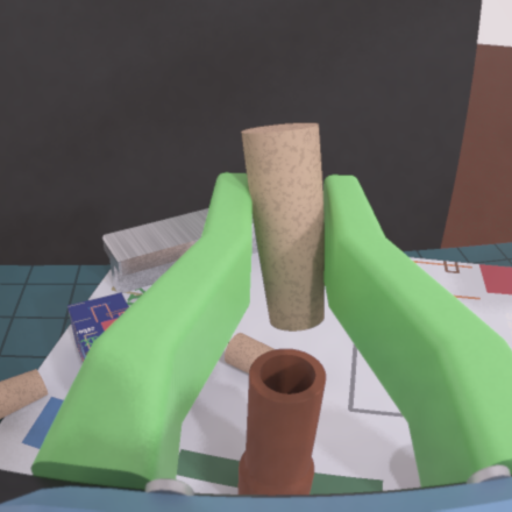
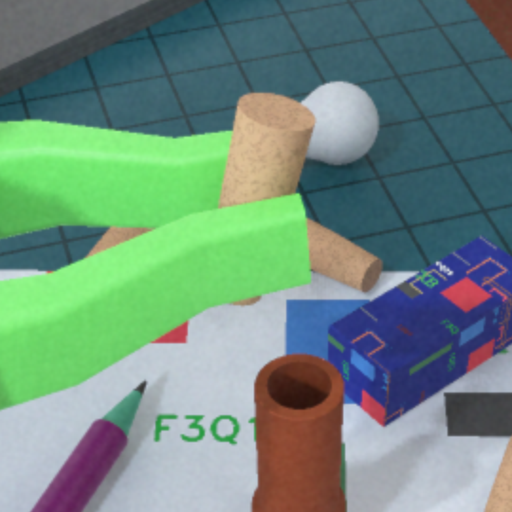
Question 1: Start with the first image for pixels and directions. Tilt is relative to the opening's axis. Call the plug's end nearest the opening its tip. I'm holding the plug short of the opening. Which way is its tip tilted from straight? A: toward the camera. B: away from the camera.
A

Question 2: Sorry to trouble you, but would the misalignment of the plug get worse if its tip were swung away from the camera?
No

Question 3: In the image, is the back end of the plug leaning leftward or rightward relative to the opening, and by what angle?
Leftward, 9°

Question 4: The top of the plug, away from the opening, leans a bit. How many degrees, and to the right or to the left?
9° to the left

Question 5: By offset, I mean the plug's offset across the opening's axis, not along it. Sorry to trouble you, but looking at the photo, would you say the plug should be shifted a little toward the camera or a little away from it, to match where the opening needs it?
away

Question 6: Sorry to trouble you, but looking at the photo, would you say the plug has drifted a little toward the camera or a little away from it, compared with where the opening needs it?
toward

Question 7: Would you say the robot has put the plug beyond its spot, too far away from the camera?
No
